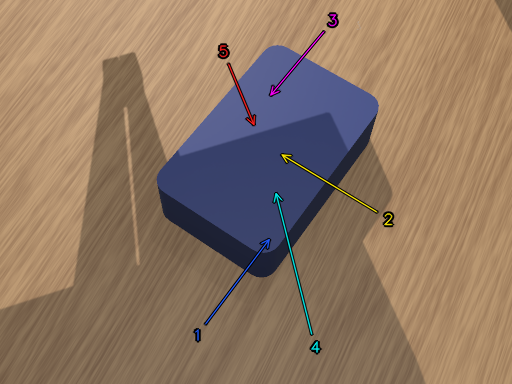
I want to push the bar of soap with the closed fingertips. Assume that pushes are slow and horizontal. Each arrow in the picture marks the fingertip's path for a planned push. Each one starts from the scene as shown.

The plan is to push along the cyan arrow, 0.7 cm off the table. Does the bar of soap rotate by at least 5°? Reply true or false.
true

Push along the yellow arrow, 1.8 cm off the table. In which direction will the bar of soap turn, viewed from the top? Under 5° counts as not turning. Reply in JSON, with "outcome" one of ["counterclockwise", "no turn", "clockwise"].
{"outcome": "no turn"}
